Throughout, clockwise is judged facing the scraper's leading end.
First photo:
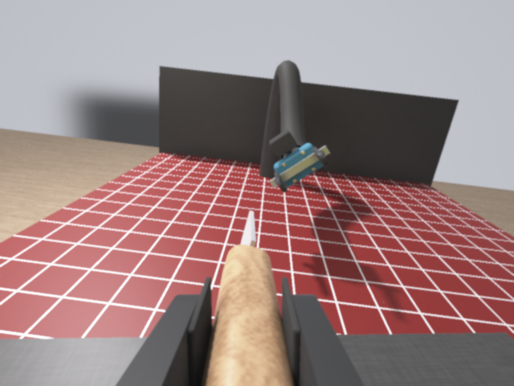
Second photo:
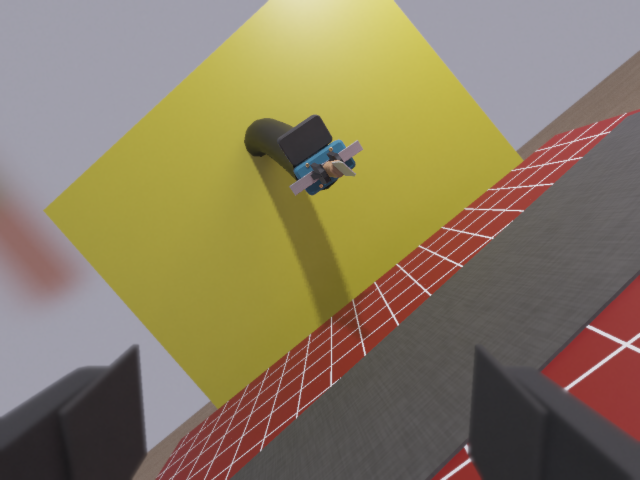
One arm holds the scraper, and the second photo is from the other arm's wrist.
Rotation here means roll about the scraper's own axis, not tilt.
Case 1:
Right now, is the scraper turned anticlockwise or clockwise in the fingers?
anticlockwise
